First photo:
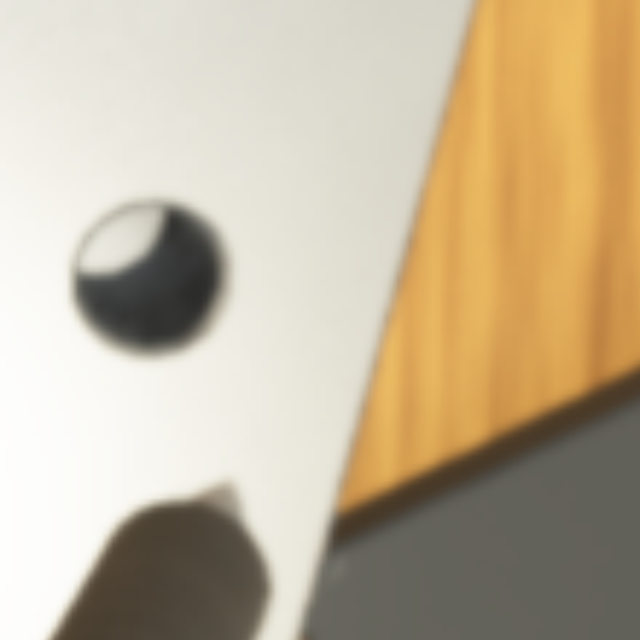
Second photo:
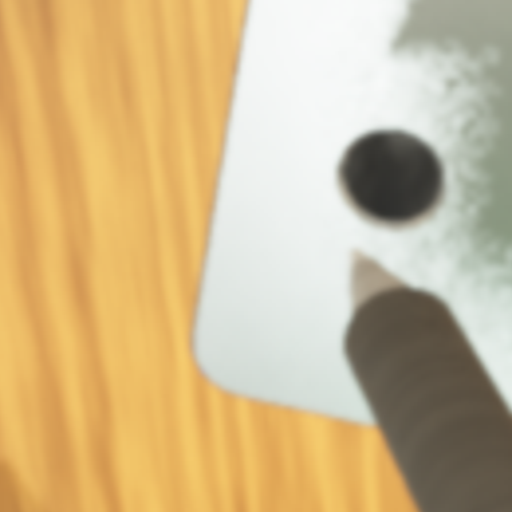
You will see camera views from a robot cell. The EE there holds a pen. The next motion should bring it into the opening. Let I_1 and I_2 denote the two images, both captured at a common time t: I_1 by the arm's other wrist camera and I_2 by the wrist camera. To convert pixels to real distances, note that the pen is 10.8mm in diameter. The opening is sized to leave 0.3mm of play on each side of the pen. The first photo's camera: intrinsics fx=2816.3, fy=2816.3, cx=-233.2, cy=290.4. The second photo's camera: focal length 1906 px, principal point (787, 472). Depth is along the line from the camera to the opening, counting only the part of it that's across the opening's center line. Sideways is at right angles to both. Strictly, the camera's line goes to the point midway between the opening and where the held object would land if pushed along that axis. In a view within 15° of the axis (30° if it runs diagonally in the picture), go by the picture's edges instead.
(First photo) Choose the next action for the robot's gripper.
Swing the pen's rear end 20 deg to the right, pivoting on its leading end. Shift the pen 5.9 mm toward the top of the picture. Then guide it straight in.

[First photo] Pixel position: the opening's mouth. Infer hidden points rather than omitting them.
(151, 280)

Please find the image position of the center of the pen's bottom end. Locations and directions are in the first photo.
(230, 485)

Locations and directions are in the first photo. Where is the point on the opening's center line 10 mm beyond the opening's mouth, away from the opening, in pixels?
(174, 311)

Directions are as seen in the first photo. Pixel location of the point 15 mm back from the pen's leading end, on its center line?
(196, 556)

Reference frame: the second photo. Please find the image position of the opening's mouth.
(391, 180)

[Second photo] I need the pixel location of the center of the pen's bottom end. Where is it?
(354, 251)

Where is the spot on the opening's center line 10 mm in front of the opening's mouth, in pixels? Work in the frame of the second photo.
(381, 213)

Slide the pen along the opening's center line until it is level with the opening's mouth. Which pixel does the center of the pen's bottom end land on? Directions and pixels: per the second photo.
(393, 132)

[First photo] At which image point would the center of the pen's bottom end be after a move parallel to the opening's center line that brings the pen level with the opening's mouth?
(144, 353)
